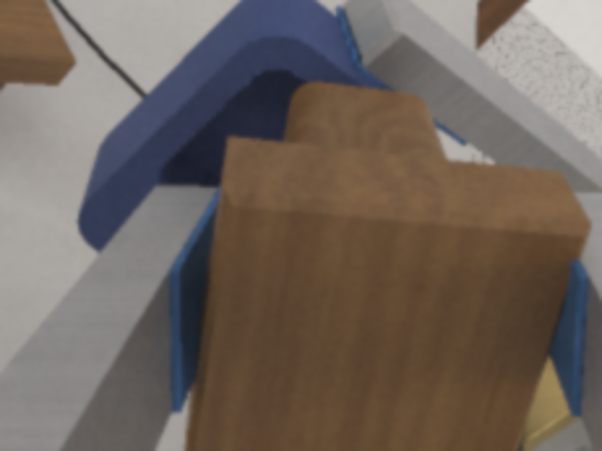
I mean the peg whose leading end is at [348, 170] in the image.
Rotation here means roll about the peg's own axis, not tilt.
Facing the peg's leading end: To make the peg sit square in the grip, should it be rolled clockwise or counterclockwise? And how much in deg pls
clockwise, 10°
